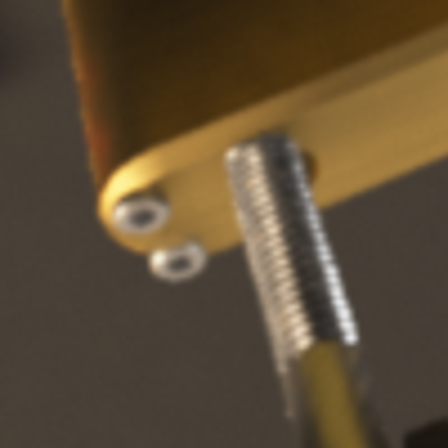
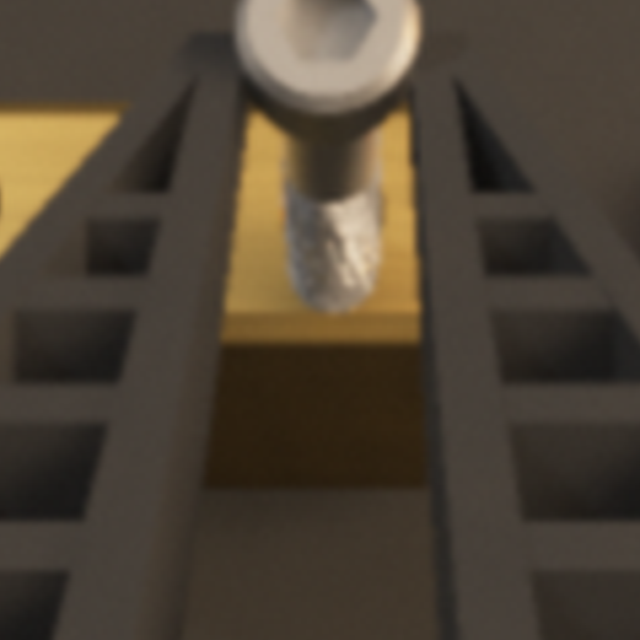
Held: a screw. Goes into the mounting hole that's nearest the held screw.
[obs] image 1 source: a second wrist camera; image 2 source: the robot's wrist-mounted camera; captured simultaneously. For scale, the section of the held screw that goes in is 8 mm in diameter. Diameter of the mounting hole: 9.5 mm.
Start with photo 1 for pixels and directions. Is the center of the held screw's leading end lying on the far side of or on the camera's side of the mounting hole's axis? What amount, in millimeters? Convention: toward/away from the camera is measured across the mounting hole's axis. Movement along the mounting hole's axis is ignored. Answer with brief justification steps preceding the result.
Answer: Photo 1: leading end at (261, 155), mounting hole at (277, 177)
Photo 2: leading end at (333, 267), mounting hole at (332, 209)
Let g be the gap along the axis, d the offset away from photo 1's camera, and s the offset to the right in photo 1
s ≈ -1.0 mm
In photo 1 it looks -2.7 mm out along the axis: 0.81 g + 0.59 d = -2.7
In photo 2 it looks -4.6 mm out along the axis: 0.34 g + 0.92 d + 0.2 s = -4.6
Solving: g = 0.2 mm, d = -4.9 mm
So: 4.9 mm to the camera's side
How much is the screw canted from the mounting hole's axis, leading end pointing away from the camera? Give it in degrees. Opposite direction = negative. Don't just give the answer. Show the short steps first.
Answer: Leading end at (261, 155)
30 mm back along its center line: (333, 410)
If it were straight, that would be at (333, 410)
The difference has a component of 0.0 px away from the camera
At about 5.27 px/mm, that's 0.0 / 5.27 = 0.0 mm
Its back end leans asin(0.0 / 30) = 0° that way
So: 0
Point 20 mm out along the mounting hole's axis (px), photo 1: (323, 337)
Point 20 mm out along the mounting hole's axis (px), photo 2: (330, 117)
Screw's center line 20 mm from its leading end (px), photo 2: (331, 179)
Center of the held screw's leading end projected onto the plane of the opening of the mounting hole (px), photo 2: (333, 267)
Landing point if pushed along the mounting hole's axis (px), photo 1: (261, 154)
